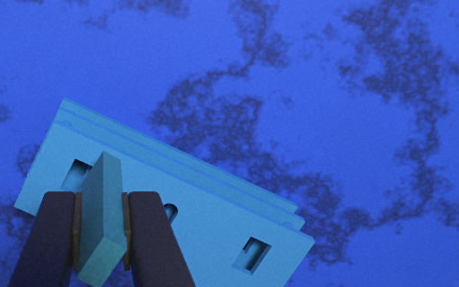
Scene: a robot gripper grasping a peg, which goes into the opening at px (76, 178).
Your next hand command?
Swing the peg's back end 3.7° left and 2.3° away from the camera, pivoting on its tip. Turn it 5.6° counterclockwise, as seen from its back end. Shift the peg 9 mm left and 16 mm away from the camera. Then slide it straight in.
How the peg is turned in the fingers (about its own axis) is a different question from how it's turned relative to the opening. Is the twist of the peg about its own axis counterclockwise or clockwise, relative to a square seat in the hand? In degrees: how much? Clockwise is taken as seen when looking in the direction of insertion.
clockwise, 30.5°
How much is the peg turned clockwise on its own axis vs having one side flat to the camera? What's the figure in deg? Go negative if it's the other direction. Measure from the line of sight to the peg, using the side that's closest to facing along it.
30.5
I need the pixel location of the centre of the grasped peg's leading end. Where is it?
(101, 171)
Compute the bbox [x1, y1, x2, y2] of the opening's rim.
[59, 158, 93, 197]
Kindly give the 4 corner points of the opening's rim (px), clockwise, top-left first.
(75, 158), (93, 166), (78, 197), (59, 188)
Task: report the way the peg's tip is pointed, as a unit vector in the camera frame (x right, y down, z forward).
[-0.01, -0.28, 0.96]
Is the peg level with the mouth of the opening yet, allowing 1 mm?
no
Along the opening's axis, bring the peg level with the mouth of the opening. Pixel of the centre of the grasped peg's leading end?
(105, 145)
